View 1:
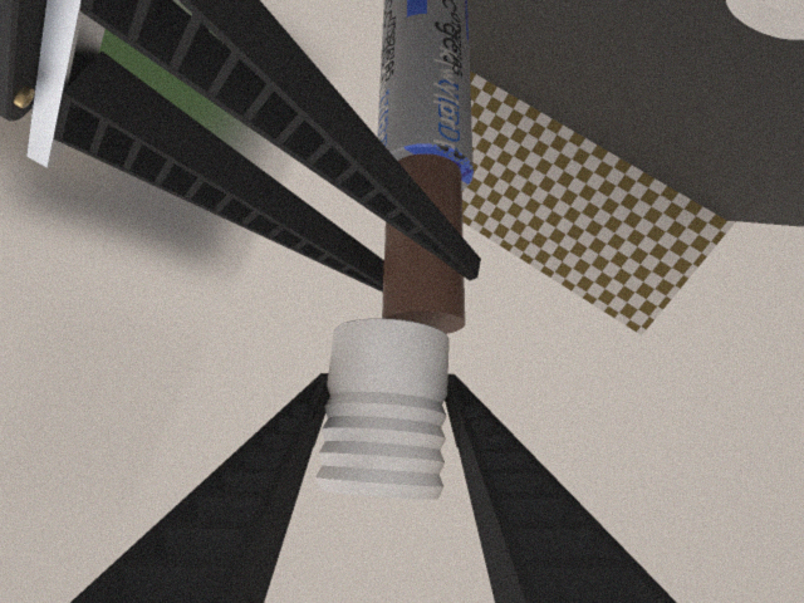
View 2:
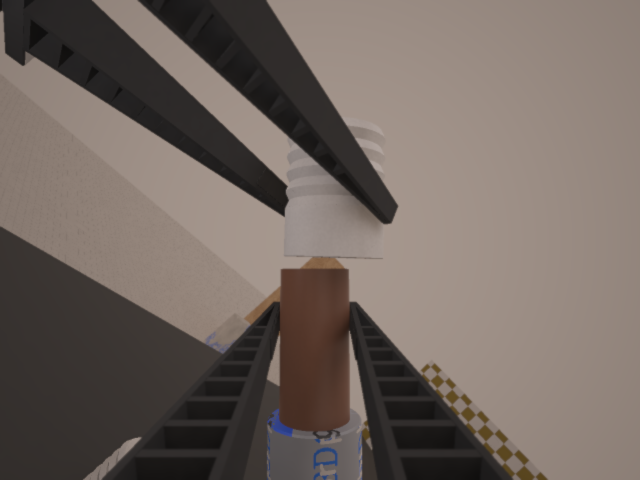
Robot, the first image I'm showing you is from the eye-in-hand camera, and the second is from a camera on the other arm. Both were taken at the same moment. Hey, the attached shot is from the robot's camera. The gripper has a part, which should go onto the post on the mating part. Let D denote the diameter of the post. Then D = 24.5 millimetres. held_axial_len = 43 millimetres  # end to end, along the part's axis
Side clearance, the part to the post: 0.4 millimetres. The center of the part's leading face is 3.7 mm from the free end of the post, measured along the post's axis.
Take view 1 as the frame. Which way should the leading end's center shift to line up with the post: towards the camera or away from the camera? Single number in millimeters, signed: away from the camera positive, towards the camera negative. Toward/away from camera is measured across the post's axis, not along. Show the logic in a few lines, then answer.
View 1: leading end at [391, 336], post at [423, 324]
View 2: leading end at [333, 257], post at [314, 268]
Let g be the gap along the axis, d the offset away from view 1's camera, and s the offset to the right in view 1
s ≈ -9.2 mm
In view 1 it looks 3.6 mm out along the axis: 0.95 g + 0.3 d + 0.01 s = 3.6
In view 2 it looks 6.2 mm across the axis (right is positive): 0.78 d - 0.63 s = 6.2
Solving: g = 3.7 mm, d = 0.5 mm
Answer: -0.5
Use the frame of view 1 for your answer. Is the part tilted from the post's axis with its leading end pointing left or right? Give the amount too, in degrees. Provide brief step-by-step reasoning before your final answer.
Leading end at [391, 336]
30 mm back along its center line: [383, 443]
If it were straight, that would be at [388, 443]
The difference has a component of 5.4 px left
At about 3.7 px/mm, that's 5.4 / 3.7 = 1.5 mm
Its rear end leans asin(1.5 / 30) = 3° that way, so its leading end points right
Answer: 3° right
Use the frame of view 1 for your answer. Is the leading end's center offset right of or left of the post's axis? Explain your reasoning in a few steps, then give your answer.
Leading end at [391, 336], post at [423, 324]
Gap along the axis ≈ 3.7 mm
Pushed straight on, it lands at [391, 324]
Its miss has a component of 31.4 px left
Scale that way ≈ 3.4 px/mm
Offset = 31.4 / 3.4 = 9.2 mm
Answer: left
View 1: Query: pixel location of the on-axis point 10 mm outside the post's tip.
[423, 357]
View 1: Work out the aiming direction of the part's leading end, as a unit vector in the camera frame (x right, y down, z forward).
[0.07, -0.94, 0.34]
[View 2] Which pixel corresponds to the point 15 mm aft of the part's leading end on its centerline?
[334, 213]
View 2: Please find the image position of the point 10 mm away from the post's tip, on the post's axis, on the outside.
[314, 240]
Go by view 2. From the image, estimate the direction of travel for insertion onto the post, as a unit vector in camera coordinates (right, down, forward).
[0.00, 1.00, -0.09]
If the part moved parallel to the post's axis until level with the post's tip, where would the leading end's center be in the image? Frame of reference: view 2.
[333, 268]
